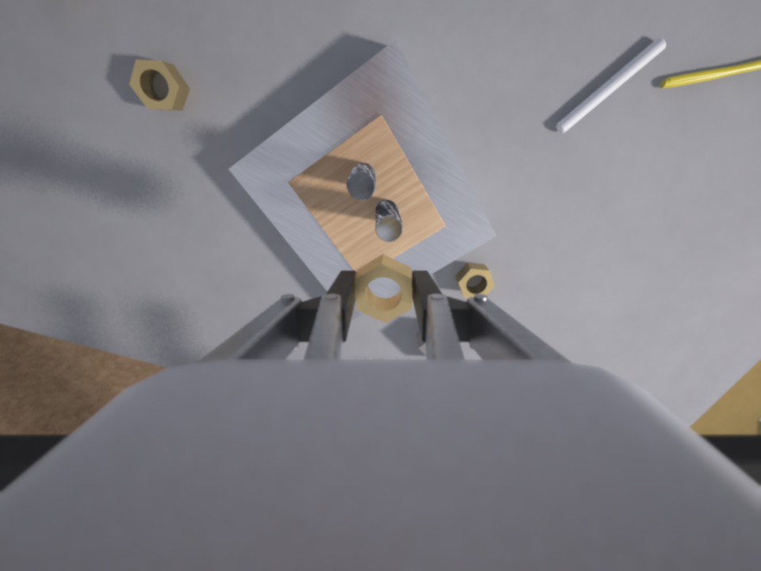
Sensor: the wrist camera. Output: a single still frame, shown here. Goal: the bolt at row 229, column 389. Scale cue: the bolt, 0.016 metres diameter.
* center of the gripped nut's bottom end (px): [384, 282]
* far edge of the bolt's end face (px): [390, 241]
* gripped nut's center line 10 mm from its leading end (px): [383, 291]
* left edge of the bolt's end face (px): [376, 230]
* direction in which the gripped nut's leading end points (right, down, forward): [0.05, -0.41, 0.91]
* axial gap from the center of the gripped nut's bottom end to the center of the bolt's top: 36.7 mm
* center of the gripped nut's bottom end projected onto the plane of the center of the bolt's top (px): [383, 256]
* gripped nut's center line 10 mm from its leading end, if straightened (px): [385, 291]
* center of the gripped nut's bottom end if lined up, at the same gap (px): [392, 250]

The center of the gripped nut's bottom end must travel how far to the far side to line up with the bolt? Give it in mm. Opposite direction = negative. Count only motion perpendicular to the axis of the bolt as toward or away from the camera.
-15.9

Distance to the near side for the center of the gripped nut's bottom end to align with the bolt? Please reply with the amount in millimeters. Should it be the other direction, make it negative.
15.9

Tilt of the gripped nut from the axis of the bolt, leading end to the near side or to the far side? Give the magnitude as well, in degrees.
1 degree to the far side

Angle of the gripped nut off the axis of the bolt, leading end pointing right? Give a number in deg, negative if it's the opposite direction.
4
